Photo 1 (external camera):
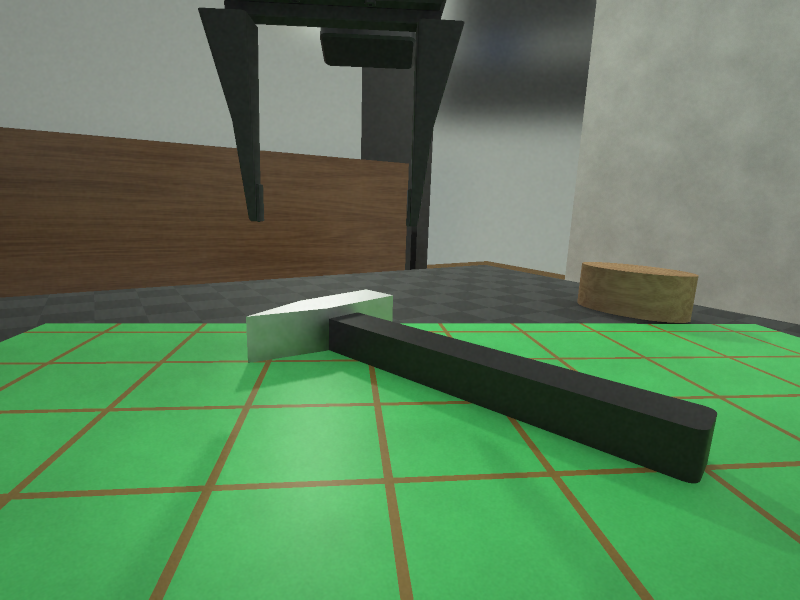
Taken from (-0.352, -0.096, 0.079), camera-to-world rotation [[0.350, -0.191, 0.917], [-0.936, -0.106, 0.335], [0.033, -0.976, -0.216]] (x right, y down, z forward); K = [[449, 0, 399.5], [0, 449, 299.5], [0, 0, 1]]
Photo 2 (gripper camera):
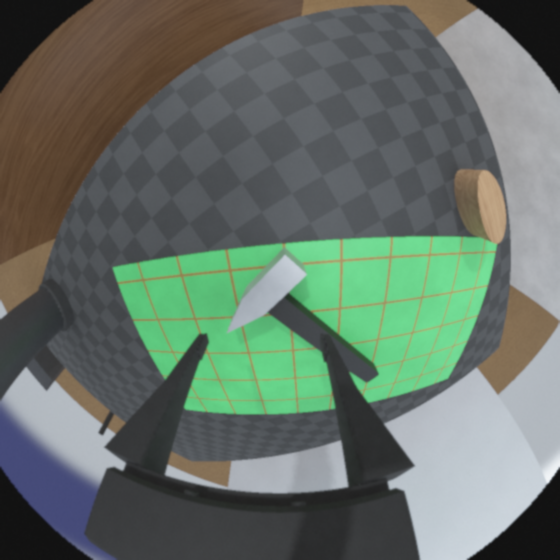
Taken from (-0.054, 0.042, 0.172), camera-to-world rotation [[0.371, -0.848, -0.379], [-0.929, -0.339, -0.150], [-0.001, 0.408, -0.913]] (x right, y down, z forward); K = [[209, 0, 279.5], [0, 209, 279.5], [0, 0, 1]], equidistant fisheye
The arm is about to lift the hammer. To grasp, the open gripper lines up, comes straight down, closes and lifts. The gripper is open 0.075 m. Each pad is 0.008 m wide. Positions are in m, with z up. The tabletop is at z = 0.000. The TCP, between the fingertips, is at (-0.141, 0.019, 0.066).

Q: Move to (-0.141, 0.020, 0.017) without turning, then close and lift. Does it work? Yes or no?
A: Yes
